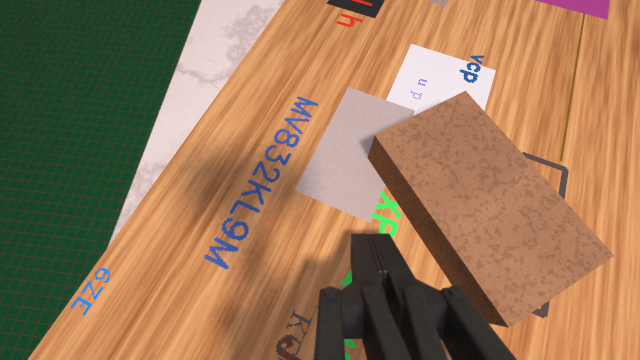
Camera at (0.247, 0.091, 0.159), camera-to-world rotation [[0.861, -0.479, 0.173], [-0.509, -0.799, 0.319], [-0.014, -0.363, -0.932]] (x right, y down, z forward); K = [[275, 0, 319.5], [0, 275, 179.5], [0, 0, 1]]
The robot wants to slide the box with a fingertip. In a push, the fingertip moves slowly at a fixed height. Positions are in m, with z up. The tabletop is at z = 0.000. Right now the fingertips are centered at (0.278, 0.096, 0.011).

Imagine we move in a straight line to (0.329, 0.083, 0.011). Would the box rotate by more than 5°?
Yes.

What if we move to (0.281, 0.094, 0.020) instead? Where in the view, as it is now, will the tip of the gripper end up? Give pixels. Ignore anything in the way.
(380, 243)

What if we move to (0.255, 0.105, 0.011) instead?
(323, 253)

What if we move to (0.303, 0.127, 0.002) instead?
(372, 181)

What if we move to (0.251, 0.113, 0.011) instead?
(309, 243)
